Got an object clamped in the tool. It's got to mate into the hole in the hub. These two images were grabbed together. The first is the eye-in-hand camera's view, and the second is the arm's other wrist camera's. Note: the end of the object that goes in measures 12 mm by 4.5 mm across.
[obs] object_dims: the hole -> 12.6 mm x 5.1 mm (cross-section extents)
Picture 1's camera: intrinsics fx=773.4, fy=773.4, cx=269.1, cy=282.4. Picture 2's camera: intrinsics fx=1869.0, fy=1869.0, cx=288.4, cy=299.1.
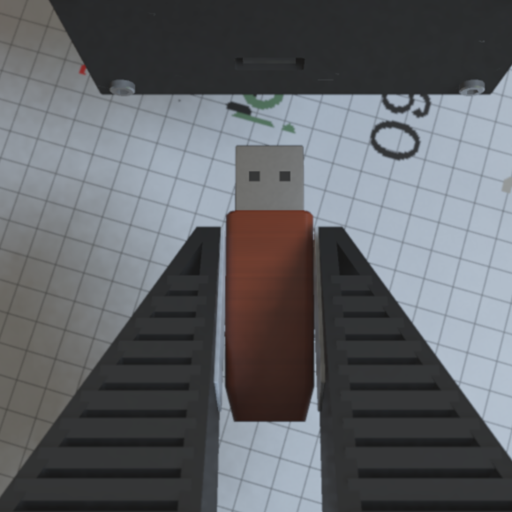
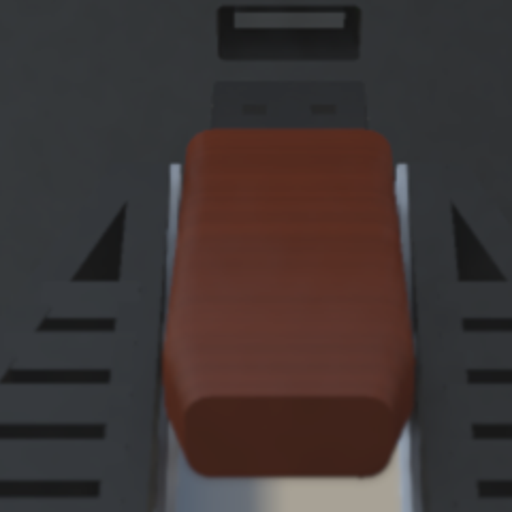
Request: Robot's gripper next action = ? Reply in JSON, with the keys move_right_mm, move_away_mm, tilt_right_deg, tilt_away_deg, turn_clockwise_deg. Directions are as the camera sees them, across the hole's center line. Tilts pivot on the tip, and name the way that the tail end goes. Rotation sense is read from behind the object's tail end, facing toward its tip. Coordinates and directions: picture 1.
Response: {"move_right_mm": 0.0, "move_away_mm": 0.0, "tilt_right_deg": 0, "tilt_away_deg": 0, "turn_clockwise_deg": 0}
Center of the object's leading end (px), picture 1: (269, 148)
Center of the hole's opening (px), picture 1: (269, 64)
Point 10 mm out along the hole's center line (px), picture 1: (269, 117)
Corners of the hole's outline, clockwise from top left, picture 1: (233, 57), (304, 57), (303, 70), (235, 70)
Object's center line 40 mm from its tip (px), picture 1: (269, 375)
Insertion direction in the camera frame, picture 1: [0.00, -0.99, 0.15]
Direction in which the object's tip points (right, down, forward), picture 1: [0.00, -0.99, 0.15]
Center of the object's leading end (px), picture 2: (289, 106)
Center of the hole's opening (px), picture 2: (289, 33)
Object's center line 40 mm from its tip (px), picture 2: (288, 368)
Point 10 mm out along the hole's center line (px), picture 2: (289, 77)
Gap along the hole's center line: 16 mm
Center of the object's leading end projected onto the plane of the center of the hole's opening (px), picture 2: (289, 32)
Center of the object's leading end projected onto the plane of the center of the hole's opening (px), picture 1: (269, 64)
